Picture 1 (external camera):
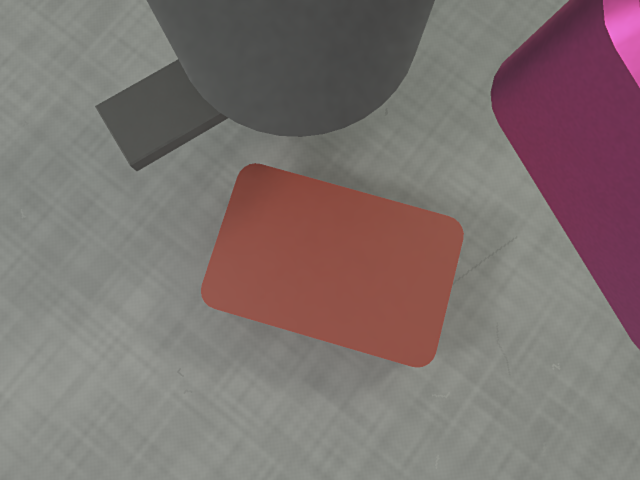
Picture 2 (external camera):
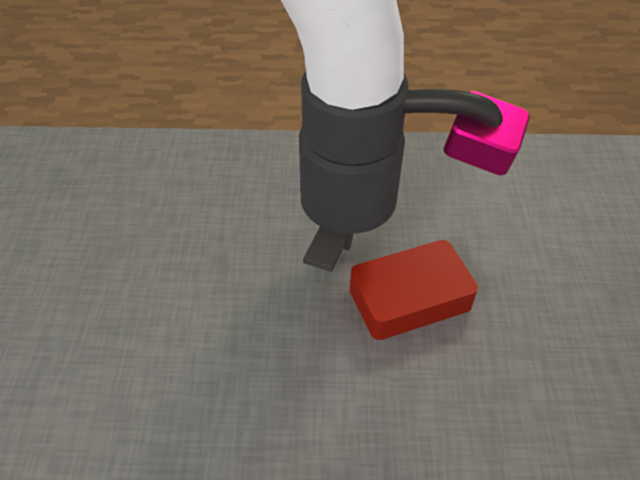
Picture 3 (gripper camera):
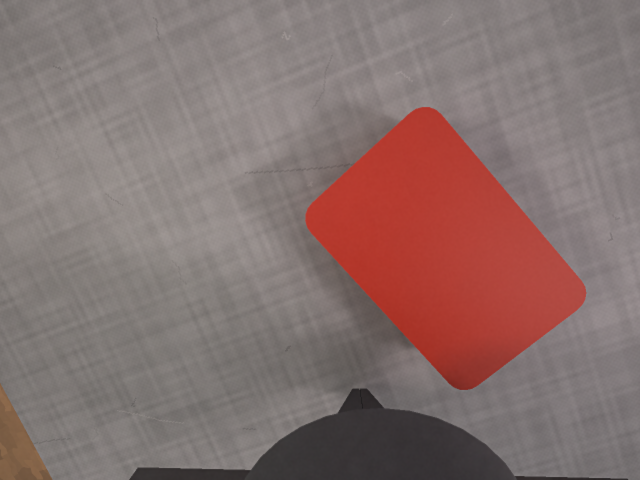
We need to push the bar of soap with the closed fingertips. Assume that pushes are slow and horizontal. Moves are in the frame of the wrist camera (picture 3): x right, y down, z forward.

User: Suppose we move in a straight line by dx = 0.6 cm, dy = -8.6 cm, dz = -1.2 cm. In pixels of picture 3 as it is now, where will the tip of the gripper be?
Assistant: (379, 175)

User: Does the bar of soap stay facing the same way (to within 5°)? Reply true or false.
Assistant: false
